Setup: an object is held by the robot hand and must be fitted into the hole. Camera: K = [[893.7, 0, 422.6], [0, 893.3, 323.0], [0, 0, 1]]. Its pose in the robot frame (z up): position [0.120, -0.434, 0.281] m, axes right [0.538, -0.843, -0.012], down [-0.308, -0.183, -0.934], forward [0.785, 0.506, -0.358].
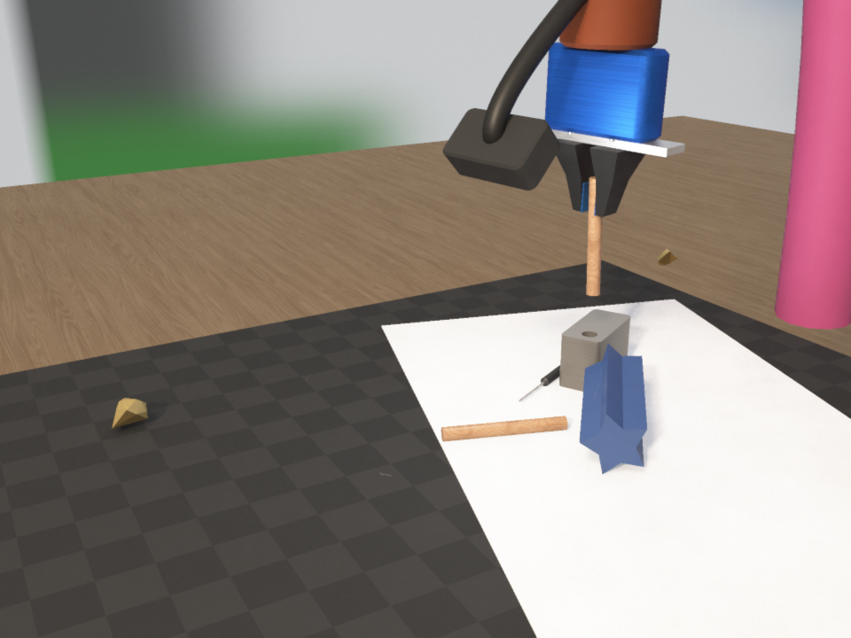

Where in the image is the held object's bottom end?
(593, 294)
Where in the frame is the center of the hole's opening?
(589, 334)
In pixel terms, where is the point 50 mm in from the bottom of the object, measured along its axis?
(595, 225)
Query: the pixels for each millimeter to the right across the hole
1.4
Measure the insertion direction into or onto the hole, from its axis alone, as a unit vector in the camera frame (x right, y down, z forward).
[0.01, 0.93, 0.36]
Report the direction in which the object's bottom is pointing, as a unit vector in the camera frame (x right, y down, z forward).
[0.04, 0.94, 0.33]
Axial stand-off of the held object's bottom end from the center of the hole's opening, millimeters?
29.4 mm
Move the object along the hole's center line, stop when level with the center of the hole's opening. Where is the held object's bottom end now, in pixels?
(590, 332)
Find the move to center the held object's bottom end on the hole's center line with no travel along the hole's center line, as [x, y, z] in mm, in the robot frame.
[-4.2, -0.8, 0.0]
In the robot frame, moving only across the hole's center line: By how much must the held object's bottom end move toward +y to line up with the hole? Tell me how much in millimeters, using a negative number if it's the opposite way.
-0.8
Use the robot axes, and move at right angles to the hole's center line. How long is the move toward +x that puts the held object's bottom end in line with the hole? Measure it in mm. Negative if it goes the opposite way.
-4.2
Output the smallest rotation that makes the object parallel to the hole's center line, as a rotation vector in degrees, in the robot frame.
[2, -1, 0]
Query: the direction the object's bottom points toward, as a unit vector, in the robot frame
[-0.01, -0.04, -1.00]
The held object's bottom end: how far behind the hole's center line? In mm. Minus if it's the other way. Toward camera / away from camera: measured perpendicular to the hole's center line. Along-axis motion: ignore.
4.2
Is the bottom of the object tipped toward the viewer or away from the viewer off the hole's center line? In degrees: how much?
toward, 1°
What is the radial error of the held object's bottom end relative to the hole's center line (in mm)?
4.2 mm
